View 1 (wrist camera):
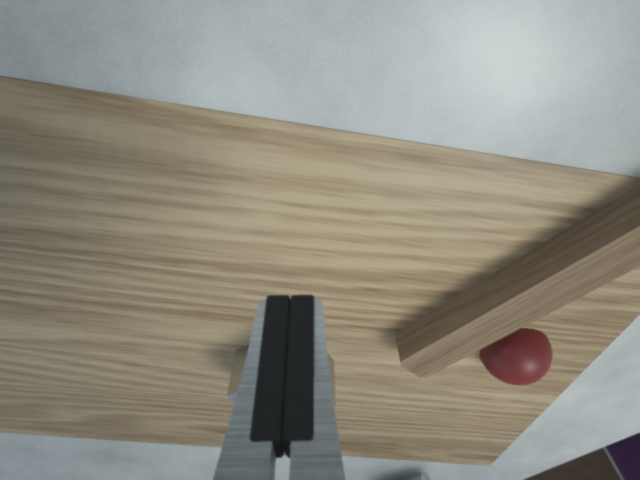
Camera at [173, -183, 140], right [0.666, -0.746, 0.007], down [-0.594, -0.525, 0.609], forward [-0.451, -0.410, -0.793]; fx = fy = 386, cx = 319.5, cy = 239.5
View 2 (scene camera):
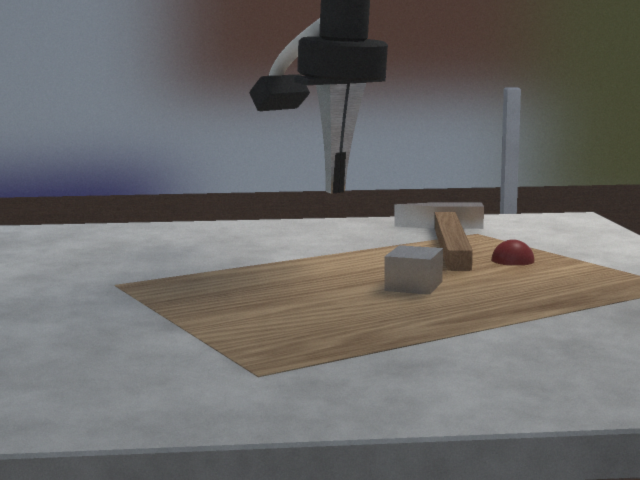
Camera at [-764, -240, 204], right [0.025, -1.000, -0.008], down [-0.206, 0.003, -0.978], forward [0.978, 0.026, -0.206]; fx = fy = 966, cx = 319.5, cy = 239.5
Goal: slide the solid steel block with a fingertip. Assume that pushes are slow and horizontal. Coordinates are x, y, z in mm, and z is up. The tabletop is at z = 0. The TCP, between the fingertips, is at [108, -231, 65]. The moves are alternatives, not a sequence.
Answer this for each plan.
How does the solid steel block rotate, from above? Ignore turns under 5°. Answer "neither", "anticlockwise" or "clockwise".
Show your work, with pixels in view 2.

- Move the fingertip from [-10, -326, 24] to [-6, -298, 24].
Center of mass: [414, 269]
Path: [452, 265] to [417, 264]
Looking along the push, its line passes 21 mm left of the center of mass.
Pushing on the left turns it clockwise.
Answer: clockwise

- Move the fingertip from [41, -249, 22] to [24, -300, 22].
Center of mass: [414, 269]
Path: [356, 254] to [416, 258]
Looking along the push, its line passes 8 mm left of the center of mass.
Pushing on the left turns it clockwise.
Answer: clockwise

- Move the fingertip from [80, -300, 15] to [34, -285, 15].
Center of mass: [414, 269]
Path: [412, 252] to [398, 264]
Looking along the push, its line passes 17 mm right of the center of mass.
Pushing on the right turns it counterclockwise.
Answer: anticlockwise

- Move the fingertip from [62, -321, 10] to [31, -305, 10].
Center of mass: [414, 269]
Path: [437, 262] to [422, 270]
The line of the push goes through the center of mass.
That leaves almost no lever to turn it.
Answer: neither
